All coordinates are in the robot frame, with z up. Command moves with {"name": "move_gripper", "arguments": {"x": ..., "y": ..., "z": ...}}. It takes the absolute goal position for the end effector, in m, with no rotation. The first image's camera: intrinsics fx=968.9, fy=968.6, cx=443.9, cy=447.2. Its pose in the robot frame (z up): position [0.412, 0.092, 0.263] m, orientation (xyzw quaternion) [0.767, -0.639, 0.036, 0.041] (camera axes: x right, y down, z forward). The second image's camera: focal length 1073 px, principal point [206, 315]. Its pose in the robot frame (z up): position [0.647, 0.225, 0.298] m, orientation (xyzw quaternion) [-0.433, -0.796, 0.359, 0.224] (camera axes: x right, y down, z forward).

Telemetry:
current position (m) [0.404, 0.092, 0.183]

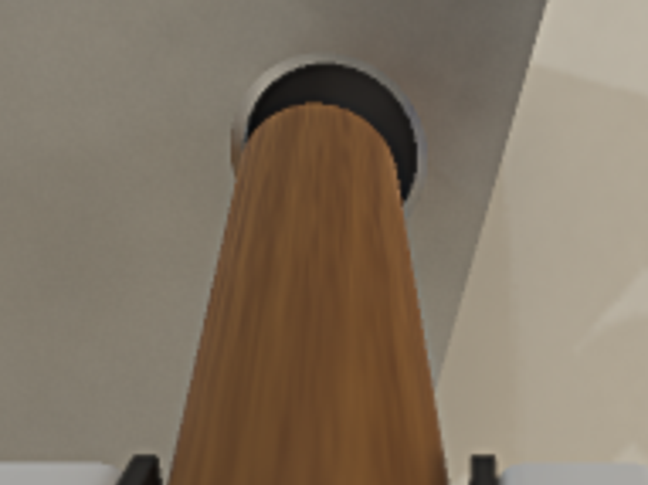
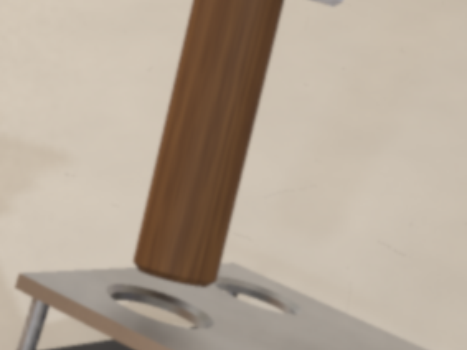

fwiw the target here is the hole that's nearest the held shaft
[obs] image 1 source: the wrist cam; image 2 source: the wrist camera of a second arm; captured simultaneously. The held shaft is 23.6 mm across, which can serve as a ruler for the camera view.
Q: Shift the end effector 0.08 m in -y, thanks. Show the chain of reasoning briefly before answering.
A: Now at [0.404, 0.092, 0.183]
Move by [0.000, -0.080, 0.000]
x: 0.404 + 0.000 = 0.404
y: 0.092 - 0.080 = 0.012
z: 0.183 + 0.000 = 0.183
So: {"name": "move_gripper", "arguments": {"x": 0.404, "y": 0.012, "z": 0.183}}
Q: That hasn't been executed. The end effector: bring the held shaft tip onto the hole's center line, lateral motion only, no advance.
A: {"name": "move_gripper", "arguments": {"x": 0.405, "y": 0.092, "z": 0.184}}
